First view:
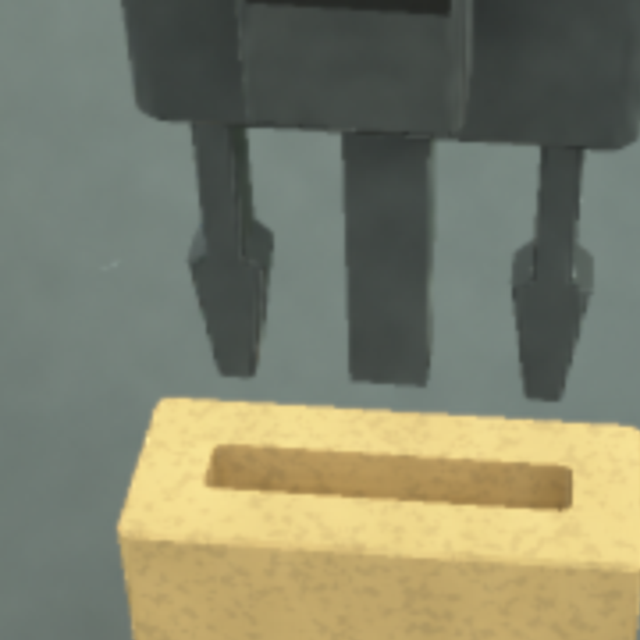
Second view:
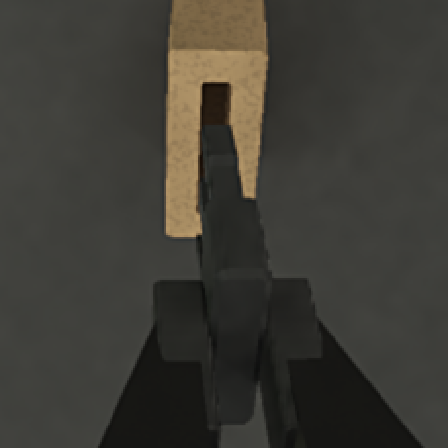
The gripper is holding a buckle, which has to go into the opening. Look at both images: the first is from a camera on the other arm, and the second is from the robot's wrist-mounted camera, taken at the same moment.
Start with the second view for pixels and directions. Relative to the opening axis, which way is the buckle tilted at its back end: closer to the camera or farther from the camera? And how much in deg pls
0 degrees
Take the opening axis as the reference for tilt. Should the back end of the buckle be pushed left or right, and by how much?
Left, 5°
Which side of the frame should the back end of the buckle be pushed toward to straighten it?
Left
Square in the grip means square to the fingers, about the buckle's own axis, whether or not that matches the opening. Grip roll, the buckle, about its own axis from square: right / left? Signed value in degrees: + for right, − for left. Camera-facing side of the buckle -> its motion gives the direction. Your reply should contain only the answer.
0
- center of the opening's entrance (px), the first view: (389, 476)
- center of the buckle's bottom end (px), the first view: (391, 366)
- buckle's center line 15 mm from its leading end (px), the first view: (390, 208)
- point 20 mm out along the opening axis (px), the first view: (388, 269)
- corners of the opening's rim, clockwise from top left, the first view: (214, 442), (573, 465), (572, 511), (201, 487)
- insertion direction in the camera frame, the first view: [-0.01, 0.76, 0.65]
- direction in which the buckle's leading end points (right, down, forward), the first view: [-0.01, 0.70, 0.72]
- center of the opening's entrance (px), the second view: (212, 152)
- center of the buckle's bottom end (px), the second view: (212, 188)
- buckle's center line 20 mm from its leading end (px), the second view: (222, 263)
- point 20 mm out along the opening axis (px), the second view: (211, 221)
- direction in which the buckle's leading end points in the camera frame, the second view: [-0.02, -0.72, 0.70]
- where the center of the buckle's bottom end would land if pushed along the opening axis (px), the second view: (213, 151)
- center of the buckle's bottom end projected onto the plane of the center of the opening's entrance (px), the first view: (392, 477)
